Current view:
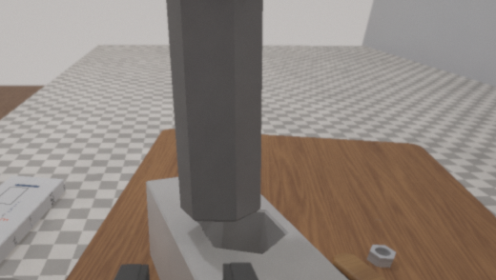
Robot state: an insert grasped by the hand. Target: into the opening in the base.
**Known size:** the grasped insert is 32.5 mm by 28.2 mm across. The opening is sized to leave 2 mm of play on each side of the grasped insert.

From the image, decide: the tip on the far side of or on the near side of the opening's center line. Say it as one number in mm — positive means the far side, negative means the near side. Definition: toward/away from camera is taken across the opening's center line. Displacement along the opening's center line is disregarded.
-4.9
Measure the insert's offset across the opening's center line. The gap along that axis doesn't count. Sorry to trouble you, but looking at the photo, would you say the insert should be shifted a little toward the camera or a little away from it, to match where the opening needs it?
away
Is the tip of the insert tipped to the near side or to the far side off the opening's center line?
near side
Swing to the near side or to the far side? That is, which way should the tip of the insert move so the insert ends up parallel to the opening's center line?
far side
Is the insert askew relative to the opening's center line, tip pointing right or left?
right
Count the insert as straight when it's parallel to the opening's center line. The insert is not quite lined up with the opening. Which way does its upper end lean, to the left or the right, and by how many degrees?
To the left, 6.1°
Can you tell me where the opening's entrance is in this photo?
(241, 227)
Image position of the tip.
(219, 210)
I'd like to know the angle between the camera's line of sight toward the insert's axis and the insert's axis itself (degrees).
72.1
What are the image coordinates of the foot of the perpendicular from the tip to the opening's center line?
(244, 207)
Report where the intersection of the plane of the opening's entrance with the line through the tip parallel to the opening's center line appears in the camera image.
(218, 231)
